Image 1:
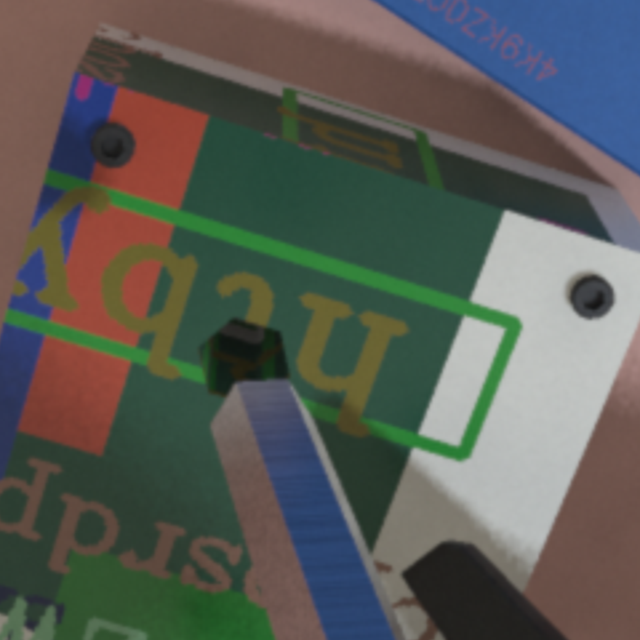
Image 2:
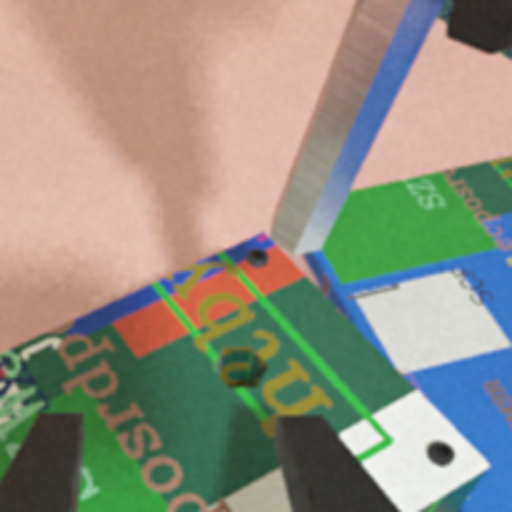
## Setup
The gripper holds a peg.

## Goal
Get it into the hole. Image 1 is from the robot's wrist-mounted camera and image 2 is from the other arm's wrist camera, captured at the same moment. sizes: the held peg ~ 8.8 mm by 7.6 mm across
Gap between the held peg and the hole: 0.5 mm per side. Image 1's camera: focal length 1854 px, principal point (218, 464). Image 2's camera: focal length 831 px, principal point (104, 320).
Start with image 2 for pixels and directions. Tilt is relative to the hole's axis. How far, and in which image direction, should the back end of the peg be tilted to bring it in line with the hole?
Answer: 7° to the left
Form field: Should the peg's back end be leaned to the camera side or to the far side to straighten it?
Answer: The back end should be leaned 7° to the far side.
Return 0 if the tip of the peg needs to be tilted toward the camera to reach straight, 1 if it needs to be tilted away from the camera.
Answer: 0
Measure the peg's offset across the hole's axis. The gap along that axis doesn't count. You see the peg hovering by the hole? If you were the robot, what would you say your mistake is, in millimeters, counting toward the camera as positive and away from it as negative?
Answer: -4.3 mm
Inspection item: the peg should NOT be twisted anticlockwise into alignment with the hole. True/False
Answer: True
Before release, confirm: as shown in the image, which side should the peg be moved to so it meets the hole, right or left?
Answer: Left
